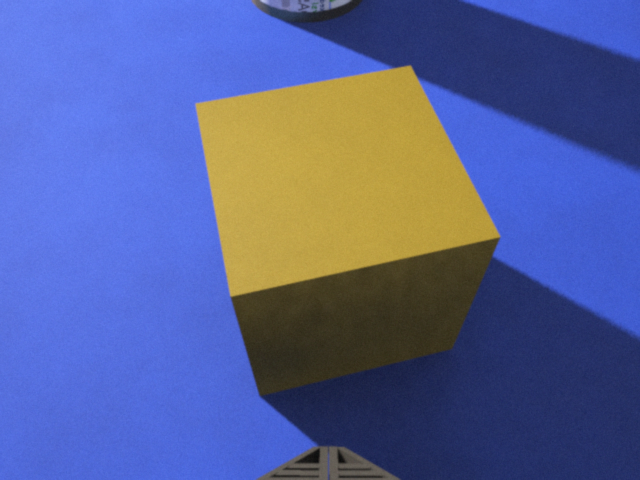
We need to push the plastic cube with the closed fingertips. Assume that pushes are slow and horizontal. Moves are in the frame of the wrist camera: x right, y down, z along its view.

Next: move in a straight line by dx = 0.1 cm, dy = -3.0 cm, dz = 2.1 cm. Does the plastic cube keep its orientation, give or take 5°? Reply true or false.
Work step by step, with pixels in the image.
The push goes from [328, 462] to [333, 310].
In the image, it goes mostly up.
The center of mass is at [333, 235]. Projected to the push's height, it's at [332, 255].
The push's line passes through the center of mass.
Pushing up, through the center of mass, slides it with almost no turn.
Answer: true
